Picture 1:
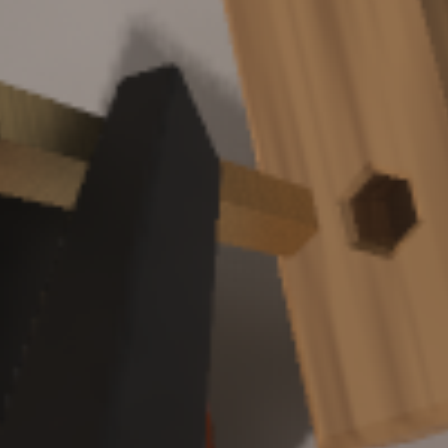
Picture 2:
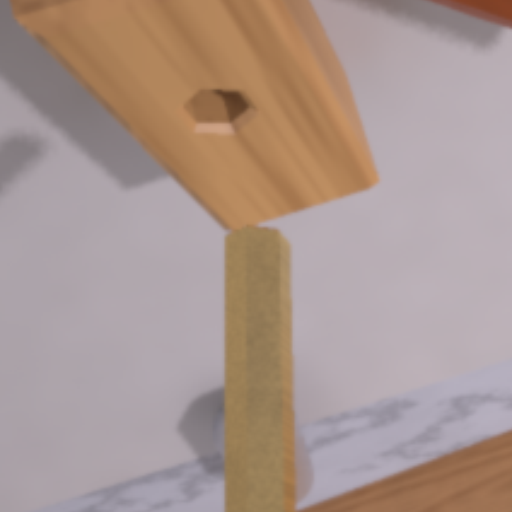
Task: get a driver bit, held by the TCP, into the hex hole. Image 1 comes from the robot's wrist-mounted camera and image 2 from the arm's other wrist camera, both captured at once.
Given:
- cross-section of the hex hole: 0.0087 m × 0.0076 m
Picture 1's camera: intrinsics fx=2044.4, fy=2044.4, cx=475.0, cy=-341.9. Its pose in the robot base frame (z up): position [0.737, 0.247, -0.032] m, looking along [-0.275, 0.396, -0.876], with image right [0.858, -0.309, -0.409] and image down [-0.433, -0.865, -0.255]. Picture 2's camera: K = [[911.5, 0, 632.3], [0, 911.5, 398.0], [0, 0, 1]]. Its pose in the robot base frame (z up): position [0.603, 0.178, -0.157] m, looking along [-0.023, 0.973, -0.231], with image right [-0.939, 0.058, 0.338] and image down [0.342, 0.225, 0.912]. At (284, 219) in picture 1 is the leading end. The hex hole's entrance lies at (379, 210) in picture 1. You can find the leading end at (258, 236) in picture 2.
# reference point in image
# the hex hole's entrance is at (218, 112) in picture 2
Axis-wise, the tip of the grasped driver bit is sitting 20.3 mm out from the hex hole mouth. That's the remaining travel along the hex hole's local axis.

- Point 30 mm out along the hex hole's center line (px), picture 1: (240, 204)
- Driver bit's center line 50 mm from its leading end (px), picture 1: (105, 167)
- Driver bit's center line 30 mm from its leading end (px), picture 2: (260, 461)
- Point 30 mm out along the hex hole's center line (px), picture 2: (272, 307)
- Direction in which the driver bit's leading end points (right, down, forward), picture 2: [-0.11, -0.96, 0.25]
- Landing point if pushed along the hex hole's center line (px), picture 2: (221, 106)
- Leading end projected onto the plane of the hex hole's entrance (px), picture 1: (374, 221)

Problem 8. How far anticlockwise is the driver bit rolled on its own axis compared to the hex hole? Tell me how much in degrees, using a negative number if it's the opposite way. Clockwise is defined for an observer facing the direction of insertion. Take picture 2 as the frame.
0.0

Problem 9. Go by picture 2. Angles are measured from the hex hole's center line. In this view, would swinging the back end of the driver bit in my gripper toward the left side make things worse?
Yes

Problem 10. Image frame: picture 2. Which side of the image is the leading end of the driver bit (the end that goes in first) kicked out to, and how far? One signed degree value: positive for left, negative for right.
-12.9°
